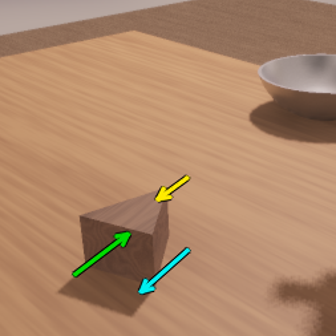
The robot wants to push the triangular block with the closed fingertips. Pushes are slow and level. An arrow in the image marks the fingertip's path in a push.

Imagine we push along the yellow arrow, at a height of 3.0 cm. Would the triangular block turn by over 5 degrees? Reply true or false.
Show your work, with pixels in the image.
The push goes from (187, 177) to (158, 199).
In the image, it goes mostly left.
The center of mass is at (135, 237). Projected to the push's height, it's at (133, 218).
The push's line passes through the center of mass.
Pushing left, through the center of mass, slides it with almost no turn.
Answer: false
